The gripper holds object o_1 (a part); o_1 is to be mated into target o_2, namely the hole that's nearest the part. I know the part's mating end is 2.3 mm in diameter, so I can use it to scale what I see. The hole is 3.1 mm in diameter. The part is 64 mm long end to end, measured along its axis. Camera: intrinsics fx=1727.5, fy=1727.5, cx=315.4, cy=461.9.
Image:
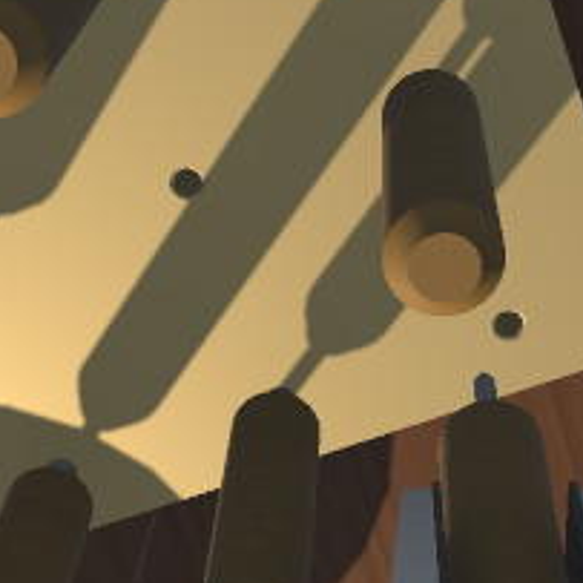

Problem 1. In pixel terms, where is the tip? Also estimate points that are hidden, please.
(483, 373)
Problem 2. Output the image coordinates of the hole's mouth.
(509, 324)
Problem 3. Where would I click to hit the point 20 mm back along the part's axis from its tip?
(490, 442)
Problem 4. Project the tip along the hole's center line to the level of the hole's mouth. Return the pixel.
(477, 329)
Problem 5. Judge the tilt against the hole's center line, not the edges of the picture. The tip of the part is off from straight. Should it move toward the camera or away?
toward
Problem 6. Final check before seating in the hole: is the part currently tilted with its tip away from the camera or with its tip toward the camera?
It is tilted with its tip 5° away from the camera.
